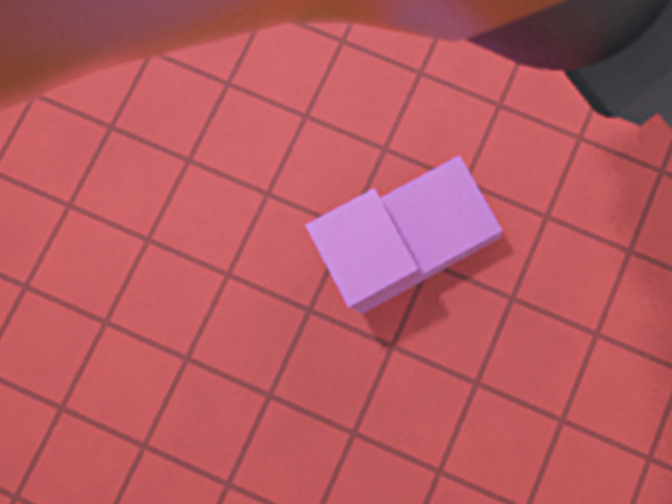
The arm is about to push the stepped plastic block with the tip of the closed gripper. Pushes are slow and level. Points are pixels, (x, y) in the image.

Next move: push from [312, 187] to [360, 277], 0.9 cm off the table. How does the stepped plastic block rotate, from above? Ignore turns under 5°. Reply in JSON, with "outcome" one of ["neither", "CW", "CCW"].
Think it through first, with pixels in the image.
In the image, it goes mostly down.
The center of mass is at [396, 239].
The push's line passes left of the center of mass.
Pushing down, left of the center of mass, turns it counterclockwise.
Answer: {"outcome": "CCW"}
